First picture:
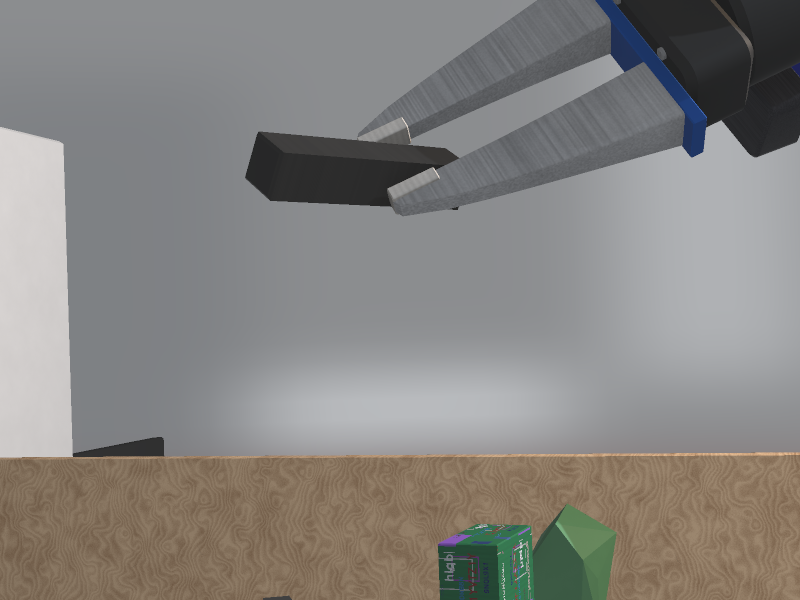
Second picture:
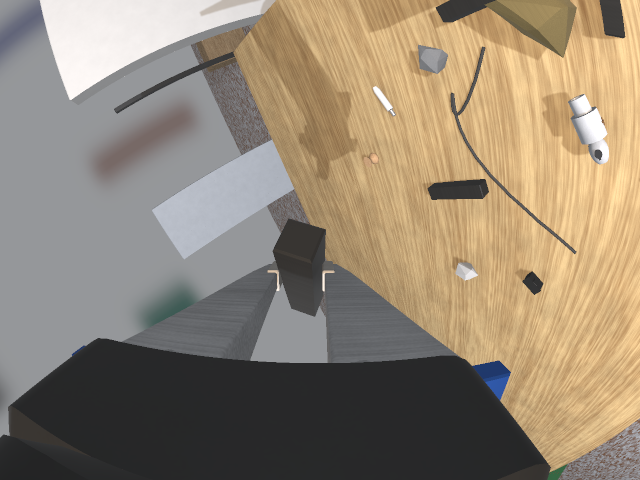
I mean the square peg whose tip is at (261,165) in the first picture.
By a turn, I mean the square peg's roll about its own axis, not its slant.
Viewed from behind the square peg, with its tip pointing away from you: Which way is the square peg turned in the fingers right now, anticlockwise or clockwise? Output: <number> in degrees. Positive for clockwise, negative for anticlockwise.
19

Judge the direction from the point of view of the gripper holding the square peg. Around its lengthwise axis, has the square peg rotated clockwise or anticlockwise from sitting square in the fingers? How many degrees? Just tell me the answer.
19° clockwise

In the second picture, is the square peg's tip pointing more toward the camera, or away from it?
Away

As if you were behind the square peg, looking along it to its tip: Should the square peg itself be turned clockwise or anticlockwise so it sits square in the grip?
Anticlockwise

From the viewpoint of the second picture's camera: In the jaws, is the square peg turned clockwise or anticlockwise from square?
Clockwise
